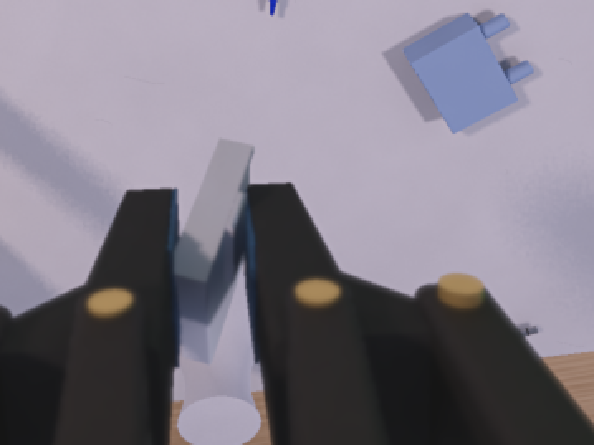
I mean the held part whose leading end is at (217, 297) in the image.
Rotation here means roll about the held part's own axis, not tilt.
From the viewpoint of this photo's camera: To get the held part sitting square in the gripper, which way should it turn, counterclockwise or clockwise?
counterclockwise

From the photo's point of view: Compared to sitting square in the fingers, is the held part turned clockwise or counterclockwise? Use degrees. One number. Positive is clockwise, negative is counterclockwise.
19

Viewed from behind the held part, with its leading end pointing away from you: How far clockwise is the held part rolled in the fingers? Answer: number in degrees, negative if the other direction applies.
19

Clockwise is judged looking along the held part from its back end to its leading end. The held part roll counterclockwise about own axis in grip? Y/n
no
